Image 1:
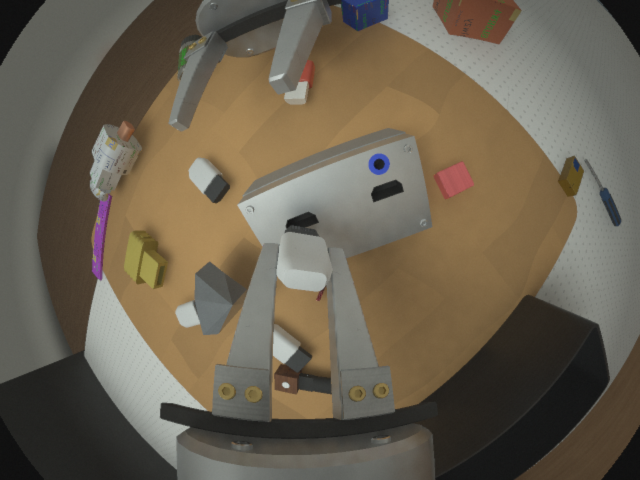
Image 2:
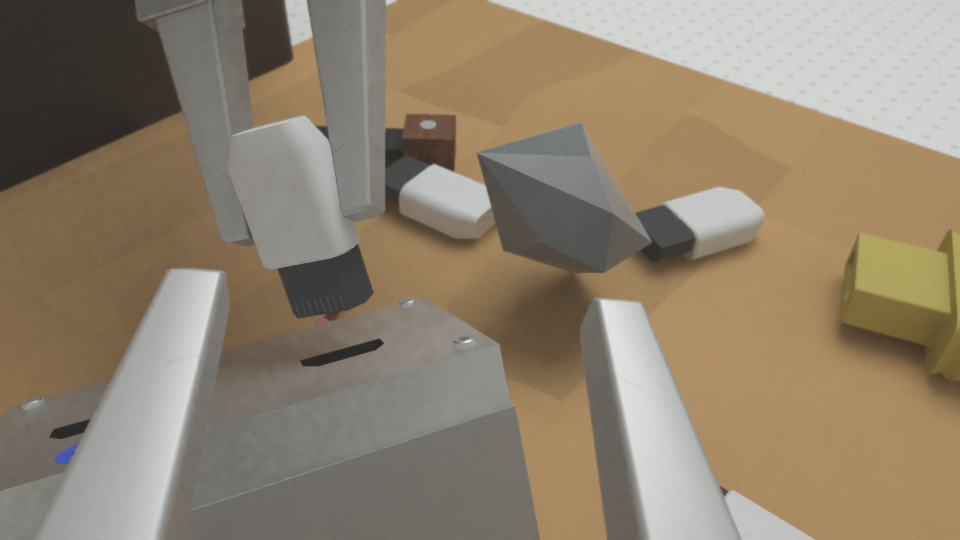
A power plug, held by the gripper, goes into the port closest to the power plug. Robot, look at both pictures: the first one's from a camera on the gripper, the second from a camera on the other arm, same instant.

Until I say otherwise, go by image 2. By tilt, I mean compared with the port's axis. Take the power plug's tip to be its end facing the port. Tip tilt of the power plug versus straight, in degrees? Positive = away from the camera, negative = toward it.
+4°
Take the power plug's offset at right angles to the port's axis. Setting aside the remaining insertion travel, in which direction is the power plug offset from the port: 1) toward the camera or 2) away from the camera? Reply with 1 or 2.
2
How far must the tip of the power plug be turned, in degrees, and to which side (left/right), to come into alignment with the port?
5 degrees, left
